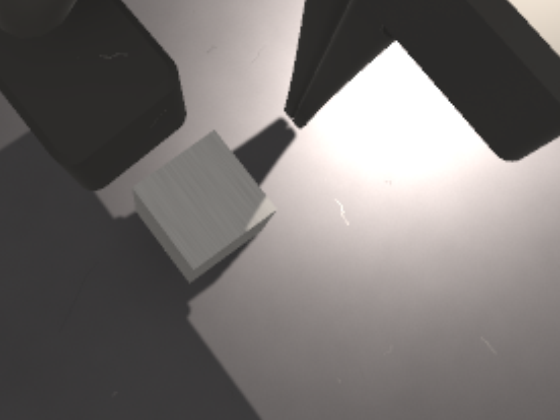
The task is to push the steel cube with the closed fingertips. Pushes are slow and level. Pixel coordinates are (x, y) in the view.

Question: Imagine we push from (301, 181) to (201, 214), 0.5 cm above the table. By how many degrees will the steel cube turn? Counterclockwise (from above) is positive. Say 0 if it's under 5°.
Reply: 0
